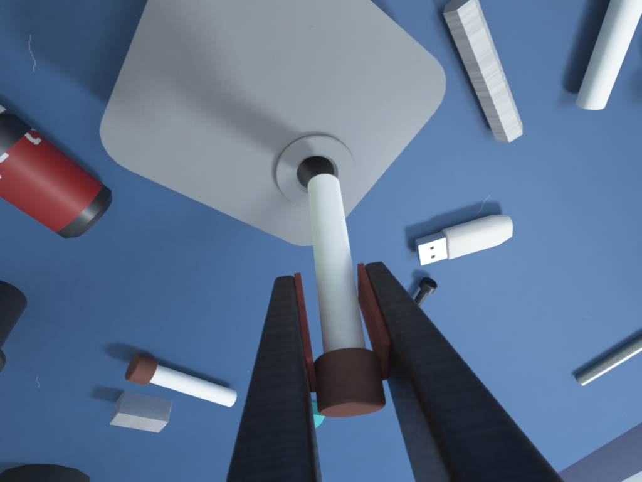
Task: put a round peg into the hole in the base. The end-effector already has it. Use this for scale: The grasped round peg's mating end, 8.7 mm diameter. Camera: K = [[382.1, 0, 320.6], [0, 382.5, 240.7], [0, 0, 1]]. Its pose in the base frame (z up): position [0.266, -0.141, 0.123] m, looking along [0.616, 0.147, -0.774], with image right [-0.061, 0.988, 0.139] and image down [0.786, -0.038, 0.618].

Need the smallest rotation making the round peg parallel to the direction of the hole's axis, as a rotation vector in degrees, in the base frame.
[-2, -16, 0]
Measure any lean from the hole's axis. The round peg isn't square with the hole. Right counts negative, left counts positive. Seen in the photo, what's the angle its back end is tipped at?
6°
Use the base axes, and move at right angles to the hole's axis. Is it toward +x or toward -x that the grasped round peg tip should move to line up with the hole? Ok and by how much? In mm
+x, 0.5 mm
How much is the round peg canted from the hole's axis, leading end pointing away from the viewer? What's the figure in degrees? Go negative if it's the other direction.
-15
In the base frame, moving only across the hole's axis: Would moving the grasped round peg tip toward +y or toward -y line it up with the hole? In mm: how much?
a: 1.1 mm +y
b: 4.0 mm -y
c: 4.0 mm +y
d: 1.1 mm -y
d
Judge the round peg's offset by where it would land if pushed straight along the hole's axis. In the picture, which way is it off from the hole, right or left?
right
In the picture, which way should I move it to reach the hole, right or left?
left
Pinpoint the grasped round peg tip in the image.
(323, 185)
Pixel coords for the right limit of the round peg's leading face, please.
(339, 182)
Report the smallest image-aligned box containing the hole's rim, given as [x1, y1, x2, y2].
[296, 157, 334, 191]
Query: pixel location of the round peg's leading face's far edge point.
(326, 195)
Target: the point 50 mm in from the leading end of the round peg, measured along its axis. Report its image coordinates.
(347, 370)
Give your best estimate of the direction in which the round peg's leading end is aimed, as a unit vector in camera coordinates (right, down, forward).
[-0.09, -0.81, 0.58]
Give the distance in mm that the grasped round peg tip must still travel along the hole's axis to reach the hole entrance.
7.0 mm
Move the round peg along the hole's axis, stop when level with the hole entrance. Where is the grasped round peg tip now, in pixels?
(319, 173)
